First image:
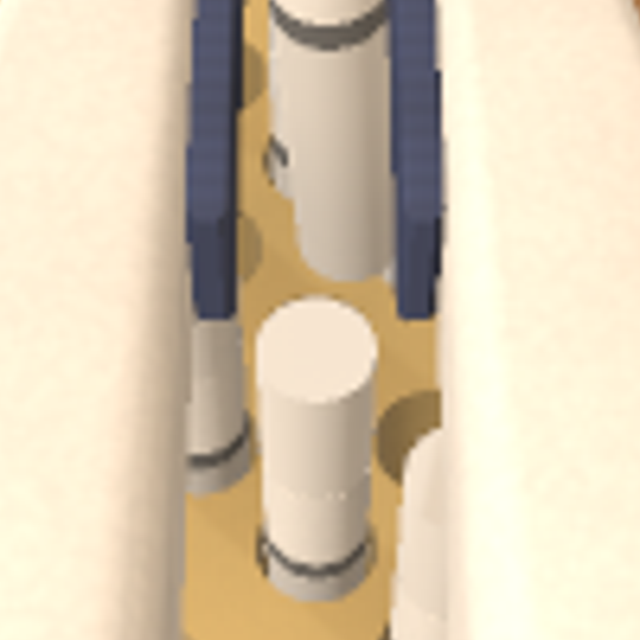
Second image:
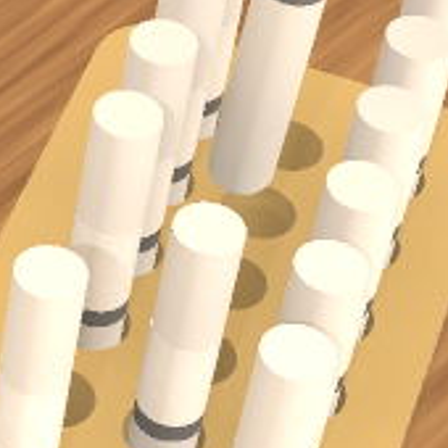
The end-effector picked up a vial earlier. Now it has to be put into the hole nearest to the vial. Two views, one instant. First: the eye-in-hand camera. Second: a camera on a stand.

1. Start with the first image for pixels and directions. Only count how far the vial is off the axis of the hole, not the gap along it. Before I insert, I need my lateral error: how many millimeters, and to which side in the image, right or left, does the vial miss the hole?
3 mm, right

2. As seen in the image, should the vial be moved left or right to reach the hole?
Left

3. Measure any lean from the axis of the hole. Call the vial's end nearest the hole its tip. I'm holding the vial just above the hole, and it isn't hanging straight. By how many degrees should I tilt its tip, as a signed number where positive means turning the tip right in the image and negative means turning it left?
-3°
